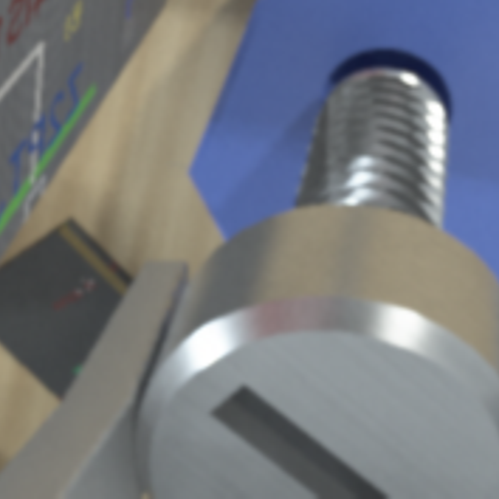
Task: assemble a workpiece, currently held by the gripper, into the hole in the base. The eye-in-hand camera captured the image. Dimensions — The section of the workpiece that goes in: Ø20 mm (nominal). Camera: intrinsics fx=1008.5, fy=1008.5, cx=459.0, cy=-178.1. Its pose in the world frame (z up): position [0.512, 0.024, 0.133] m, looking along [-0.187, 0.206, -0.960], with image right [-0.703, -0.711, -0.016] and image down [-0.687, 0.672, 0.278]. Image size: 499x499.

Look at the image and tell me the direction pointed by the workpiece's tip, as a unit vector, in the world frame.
[0.00, 0.00, -1.00]
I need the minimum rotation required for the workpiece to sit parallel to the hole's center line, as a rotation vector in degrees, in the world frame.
[0, 0, 0]
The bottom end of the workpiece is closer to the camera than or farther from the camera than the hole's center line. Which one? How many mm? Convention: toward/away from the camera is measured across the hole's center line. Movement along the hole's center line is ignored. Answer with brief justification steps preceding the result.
Tip at (383, 123), hole at (386, 107)
Gap along the axis ≈ 4.4 mm
Pushed straight in, it lands at (385, 107)
Its miss has a component of 0.6 px farther from the camera
Scale that way ≈ 5.68 px/mm
Offset = 0.6 / 5.68 = 0.1 mm
Final answer: Farther, 0.1 mm
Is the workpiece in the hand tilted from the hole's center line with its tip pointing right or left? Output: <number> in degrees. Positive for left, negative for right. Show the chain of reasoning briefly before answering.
Tip at (383, 123)
50 mm back along its center line: (341, 397)
If it were straight, that would be at (340, 397)
The difference has a component of 0.6 px right
At about 9.69 px/mm, that's 0.6 / 9.69 = 0.1 mm
Its back end leans asin(0.1 / 50) = 0° that way
Final answer: 0
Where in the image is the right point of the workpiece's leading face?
(442, 132)
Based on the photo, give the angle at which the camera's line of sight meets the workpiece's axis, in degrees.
33°
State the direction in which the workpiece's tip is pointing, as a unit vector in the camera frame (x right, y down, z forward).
[0.01, -0.28, 0.96]
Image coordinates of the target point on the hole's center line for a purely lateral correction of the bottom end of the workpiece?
(383, 123)
